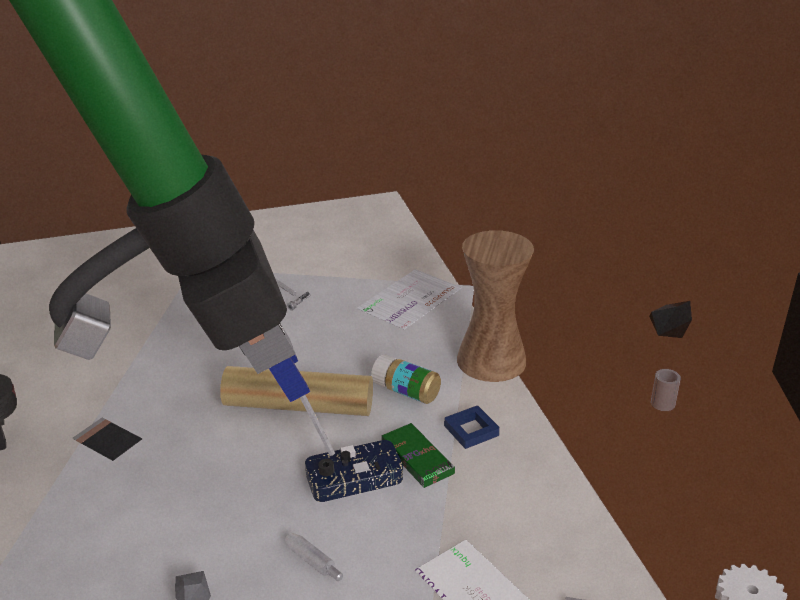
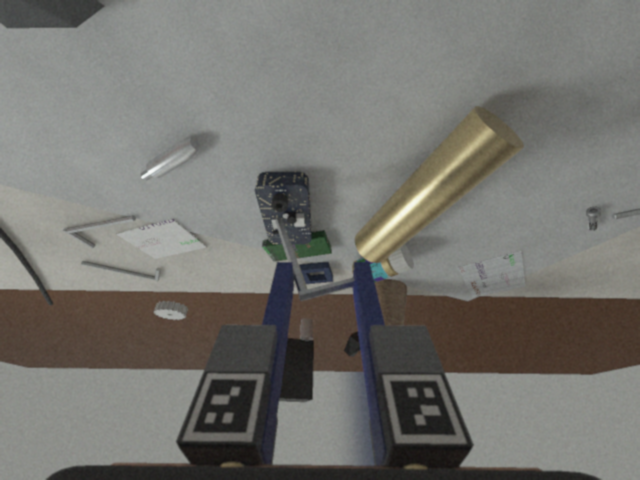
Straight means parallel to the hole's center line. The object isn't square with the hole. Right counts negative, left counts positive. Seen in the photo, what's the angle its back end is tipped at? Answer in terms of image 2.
-13°
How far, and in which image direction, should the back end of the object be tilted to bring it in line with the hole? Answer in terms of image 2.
13° to the left
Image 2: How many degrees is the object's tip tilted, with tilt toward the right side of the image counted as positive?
-13°
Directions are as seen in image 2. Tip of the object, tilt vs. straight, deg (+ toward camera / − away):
-22°
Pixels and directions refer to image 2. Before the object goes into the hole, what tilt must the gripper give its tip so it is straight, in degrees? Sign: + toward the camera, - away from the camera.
+22°
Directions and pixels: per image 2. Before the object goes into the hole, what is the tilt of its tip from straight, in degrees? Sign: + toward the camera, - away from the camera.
-22°
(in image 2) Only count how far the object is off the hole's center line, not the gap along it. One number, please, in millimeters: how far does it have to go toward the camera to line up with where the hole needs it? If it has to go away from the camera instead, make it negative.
+4.6 mm
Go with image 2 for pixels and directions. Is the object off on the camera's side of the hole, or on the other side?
the other side
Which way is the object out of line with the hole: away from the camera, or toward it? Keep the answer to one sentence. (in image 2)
It is out of line away from the camera.
